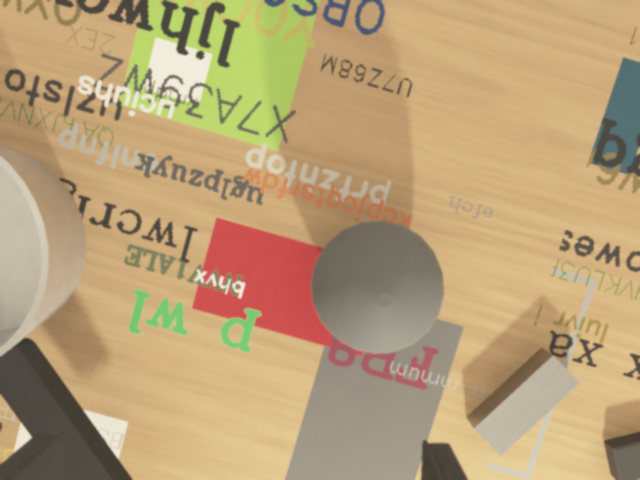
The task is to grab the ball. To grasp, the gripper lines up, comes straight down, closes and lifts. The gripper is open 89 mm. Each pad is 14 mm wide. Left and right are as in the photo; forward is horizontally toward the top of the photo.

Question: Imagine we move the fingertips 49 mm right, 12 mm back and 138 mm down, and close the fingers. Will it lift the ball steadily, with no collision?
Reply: No

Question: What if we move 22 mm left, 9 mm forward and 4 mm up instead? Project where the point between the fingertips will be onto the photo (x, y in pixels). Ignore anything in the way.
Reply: [146, 438]

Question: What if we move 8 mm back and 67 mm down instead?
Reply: [269, 389]

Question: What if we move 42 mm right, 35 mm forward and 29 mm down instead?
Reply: [396, 300]

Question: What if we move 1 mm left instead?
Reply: [239, 463]
